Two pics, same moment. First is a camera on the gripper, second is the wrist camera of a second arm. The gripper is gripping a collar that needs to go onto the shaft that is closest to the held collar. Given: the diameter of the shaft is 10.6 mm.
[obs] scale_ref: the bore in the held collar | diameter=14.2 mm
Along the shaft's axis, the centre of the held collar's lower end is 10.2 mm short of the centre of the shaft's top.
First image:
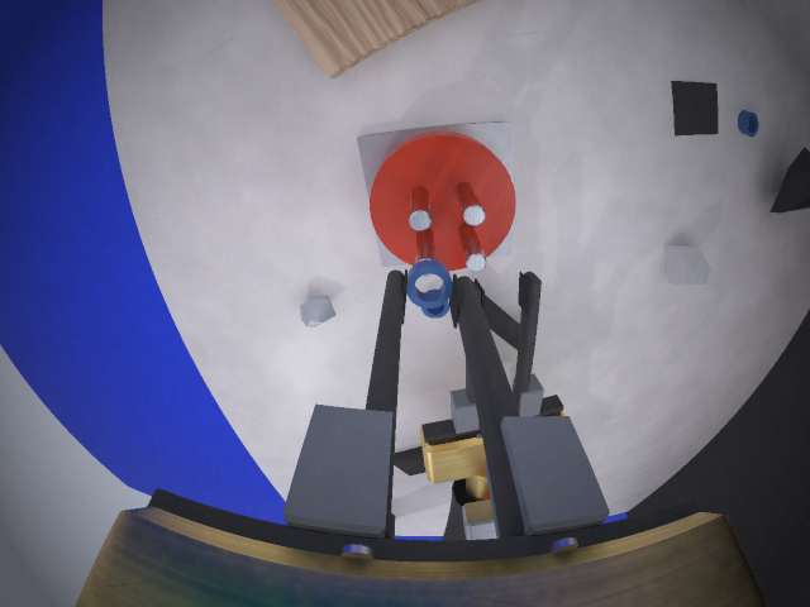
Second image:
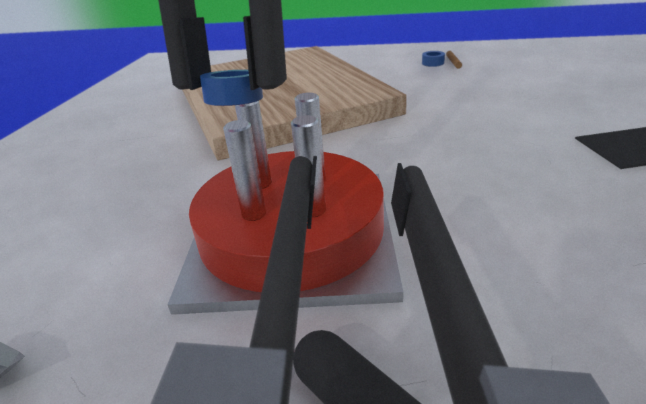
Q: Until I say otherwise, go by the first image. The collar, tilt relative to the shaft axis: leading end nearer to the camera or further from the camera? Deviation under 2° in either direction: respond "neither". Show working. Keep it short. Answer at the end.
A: Leading end at [428, 280]
10 mm back along its center line: [429, 288]
If it were straight, that would be at [429, 291]
The difference has a component of 2.9 px nearer to the camera
At about 1.79 px/mm, that's 2.9 / 1.79 = 1.6 mm
Its rear end leans asin(1.6 / 10) = 9° that way, so its leading end points further from the camera
Answer: further
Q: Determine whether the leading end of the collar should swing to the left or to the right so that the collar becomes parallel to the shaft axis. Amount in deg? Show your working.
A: Leading end at [428, 280]
10 mm back along its center line: [429, 288]
If it were straight, that would be at [429, 291]
The difference has a component of 0.5 px to the right
At about 2.17 px/mm, that's 0.5 / 2.17 = 0.2 mm
Its rear end leans asin(0.2 / 10) = 1° that way, so its leading end points to the left
Answer: 1° right
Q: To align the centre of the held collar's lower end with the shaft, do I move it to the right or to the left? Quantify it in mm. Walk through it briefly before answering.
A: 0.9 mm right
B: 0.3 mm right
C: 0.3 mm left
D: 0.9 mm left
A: Leading end at [428, 280], shaft at [426, 268]
Gap along the axis ≈ 10.2 mm
Pushed straight on, it lands at [428, 269]
Its miss has a component of 1.8 px to the right
Scale that way ≈ 1.96 px/mm
Offset = 1.8 / 1.96 = 0.9 mm
Answer: D
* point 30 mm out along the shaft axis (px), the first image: [427, 303]
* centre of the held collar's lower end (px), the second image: [233, 99]
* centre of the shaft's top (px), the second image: [236, 124]
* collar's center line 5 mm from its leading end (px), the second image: [232, 85]
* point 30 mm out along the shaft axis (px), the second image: [221, 44]
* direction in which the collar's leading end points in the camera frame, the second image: [0.04, 0.91, 0.41]
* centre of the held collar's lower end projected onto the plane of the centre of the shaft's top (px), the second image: [238, 125]
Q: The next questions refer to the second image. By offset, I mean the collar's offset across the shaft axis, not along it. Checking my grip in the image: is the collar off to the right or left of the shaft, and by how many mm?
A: Right, 0.6 mm
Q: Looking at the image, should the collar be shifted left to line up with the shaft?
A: Yes
